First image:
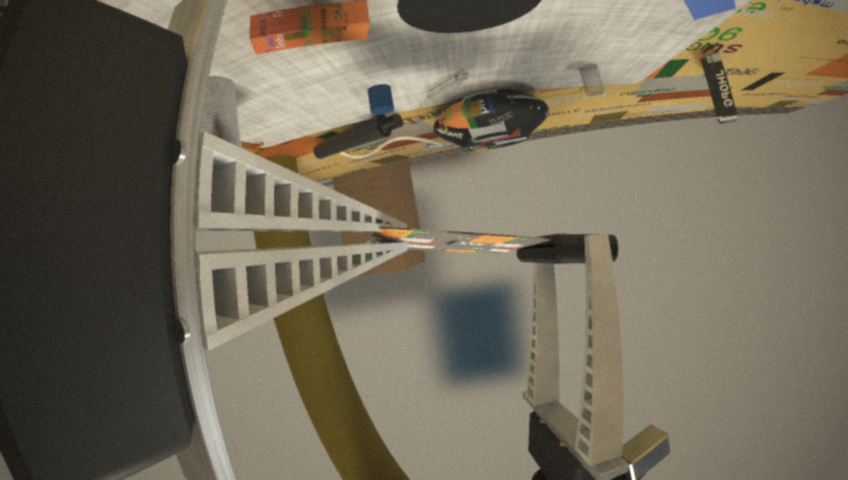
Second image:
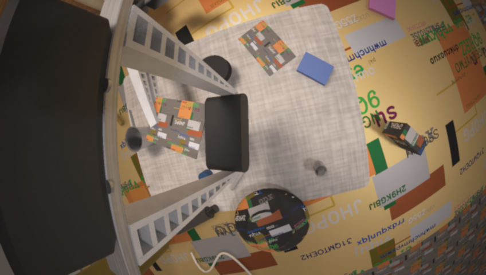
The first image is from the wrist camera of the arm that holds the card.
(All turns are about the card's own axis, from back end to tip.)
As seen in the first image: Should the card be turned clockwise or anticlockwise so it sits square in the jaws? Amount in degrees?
9.5° clockwise

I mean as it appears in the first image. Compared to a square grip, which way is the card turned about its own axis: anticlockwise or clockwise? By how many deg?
9.5° anticlockwise

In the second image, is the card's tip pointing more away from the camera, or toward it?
toward

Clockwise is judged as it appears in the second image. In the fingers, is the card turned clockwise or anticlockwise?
clockwise

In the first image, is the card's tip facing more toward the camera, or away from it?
away
